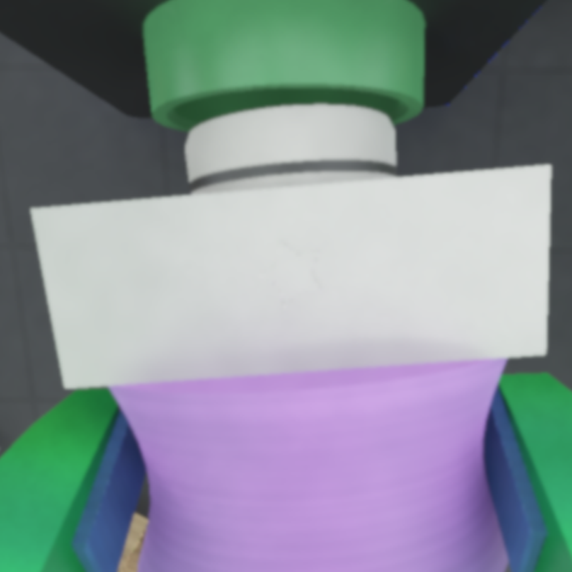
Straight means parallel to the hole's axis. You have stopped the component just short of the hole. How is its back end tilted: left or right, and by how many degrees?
Right, 2°
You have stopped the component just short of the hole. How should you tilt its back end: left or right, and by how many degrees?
Left, 2°
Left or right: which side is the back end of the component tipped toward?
Right
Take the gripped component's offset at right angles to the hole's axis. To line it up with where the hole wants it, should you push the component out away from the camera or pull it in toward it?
Push out
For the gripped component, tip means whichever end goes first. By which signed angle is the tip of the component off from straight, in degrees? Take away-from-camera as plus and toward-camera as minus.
+2°
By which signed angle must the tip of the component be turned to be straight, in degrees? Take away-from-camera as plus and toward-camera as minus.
-2°
